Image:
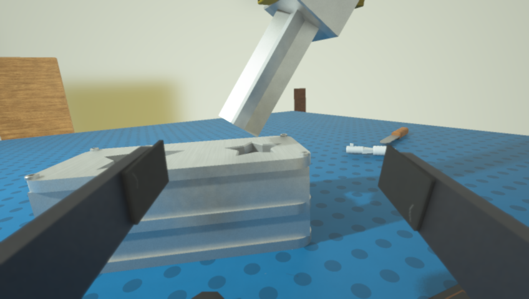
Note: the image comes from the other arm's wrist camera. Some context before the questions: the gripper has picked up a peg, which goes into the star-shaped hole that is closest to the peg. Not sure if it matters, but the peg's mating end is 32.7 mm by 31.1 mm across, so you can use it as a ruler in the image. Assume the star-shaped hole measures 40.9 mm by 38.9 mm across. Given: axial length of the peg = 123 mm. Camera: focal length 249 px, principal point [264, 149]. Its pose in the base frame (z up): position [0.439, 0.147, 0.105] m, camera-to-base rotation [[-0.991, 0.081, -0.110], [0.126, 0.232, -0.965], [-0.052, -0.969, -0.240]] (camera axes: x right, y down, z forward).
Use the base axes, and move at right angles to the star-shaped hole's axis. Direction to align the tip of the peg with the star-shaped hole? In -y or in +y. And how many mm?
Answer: Hard to tell from this view: somewhere between 2.0 mm -y and 11.0 mm +y. I'd look again from closer, or from another side.

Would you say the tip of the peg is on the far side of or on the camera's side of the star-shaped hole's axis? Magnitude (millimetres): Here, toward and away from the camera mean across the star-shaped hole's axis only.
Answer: Unclear from this view: probably between 4.0 mm to the far side and 17.0 mm to the far side. I'd look again from closer, or from another side.
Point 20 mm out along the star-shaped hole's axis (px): [252, 120]
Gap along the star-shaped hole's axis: 14.9 mm

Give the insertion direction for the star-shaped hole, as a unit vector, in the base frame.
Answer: [0.00, 0.00, -1.00]
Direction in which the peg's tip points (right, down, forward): [-0.49, 0.87, 0.06]
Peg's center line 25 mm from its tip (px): [256, 97]

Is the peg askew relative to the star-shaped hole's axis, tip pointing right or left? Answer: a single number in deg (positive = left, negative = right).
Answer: 33

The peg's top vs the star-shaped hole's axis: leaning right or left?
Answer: Right
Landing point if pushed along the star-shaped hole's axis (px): [241, 146]

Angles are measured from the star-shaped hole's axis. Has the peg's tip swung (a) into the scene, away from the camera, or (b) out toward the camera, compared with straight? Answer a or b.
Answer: b

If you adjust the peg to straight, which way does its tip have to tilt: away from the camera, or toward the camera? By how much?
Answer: Away from the camera, 7 degrees

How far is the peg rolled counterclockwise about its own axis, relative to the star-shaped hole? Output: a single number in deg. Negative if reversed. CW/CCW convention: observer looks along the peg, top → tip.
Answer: 16
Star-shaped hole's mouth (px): [254, 147]
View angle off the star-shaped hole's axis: 77°

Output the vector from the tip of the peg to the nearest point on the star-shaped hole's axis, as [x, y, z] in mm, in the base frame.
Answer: [-9.2, 6.1, 0.0]

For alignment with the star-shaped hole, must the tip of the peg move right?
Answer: Yes

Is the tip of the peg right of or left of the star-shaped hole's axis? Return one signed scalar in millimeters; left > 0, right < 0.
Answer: 9.4
